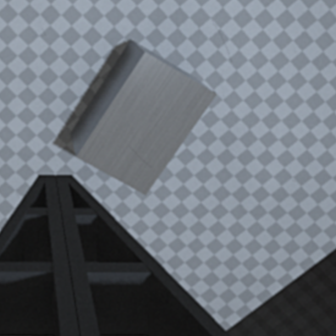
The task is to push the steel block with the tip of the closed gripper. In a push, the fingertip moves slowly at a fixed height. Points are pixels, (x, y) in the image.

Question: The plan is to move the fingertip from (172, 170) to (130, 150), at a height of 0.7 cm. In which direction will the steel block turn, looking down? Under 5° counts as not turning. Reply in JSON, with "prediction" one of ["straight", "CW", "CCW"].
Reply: {"prediction": "CW"}
